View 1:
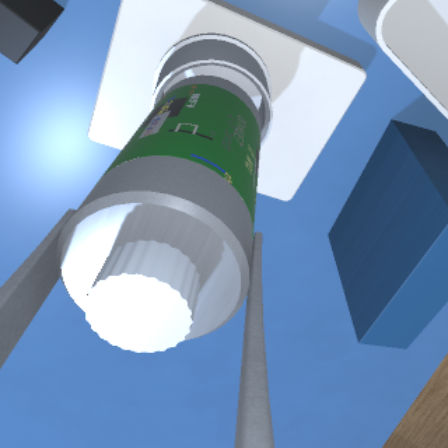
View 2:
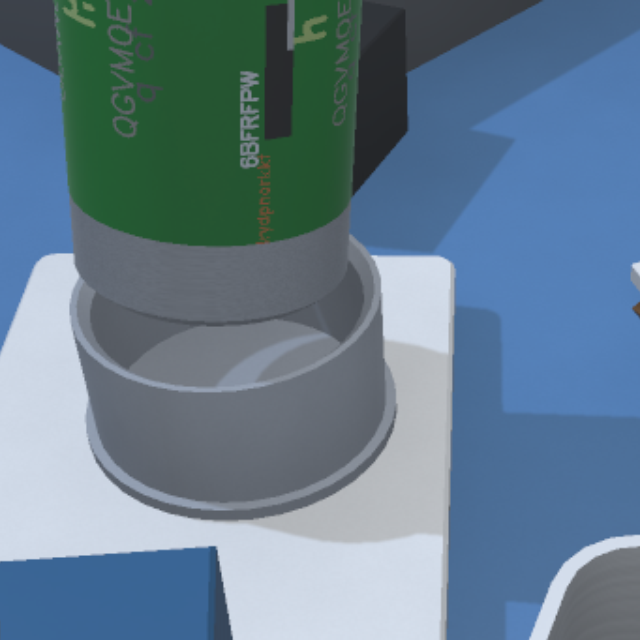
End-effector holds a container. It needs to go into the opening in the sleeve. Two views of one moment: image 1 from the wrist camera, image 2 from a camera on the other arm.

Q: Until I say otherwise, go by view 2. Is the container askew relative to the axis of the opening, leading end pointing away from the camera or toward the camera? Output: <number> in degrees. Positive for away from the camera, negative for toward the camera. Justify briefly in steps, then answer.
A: If it were straight, the container would be seen about 55° from end-on
It's seen about 63° from end-on
Its back end leans 63 - 55 = 8° away from the camera, so its leading end points toward the camera
Answer: -8

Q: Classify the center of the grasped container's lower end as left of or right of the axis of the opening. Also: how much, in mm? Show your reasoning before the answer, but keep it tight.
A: Leading end at [212, 265], opening at [226, 291]
Gap along the axis ≈ 5.0 mm
Pushed straight in, it lands at [216, 288]
Its miss has a component of 9.7 px left
Scale that way ≈ 5.5 px/mm
Offset = 9.7 / 5.5 = 1.8 mm
Answer: left, 1.8 mm
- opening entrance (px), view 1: [212, 118]
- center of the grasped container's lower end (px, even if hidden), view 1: [208, 126]
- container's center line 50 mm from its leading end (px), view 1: [189, 177]
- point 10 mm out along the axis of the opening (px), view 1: [212, 129]
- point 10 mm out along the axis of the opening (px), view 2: [219, 245]
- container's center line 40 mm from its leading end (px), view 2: [210, 44]
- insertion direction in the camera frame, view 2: [0.01, 0.70, 0.71]
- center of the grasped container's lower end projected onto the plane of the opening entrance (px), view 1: [209, 121]
